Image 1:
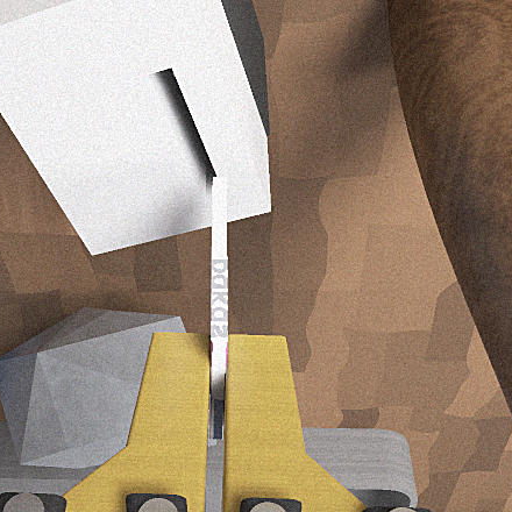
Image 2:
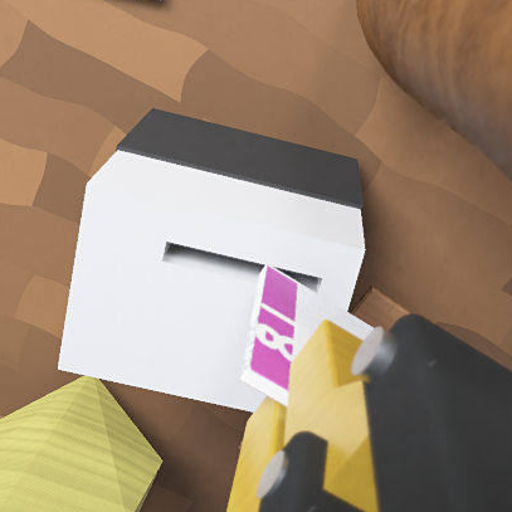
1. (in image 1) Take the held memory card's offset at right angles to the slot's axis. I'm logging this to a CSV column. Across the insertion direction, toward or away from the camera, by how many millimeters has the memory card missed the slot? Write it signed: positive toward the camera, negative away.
-13.6

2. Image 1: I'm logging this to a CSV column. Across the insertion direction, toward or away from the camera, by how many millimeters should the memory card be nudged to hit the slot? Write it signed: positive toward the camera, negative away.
13.6

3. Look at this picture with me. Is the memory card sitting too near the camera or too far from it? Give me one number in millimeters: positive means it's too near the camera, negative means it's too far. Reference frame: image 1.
-13.6 mm

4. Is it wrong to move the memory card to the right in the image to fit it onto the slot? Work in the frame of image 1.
Yes

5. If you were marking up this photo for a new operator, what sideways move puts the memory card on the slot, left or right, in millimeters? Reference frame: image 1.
Left, 4.7 mm

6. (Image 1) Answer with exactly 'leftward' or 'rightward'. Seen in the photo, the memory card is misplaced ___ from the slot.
rightward

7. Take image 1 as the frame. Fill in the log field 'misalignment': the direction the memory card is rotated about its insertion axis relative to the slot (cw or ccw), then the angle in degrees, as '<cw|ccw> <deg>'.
cw 19

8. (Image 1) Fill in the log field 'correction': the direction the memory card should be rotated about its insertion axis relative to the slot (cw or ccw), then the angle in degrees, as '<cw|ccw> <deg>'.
ccw 19
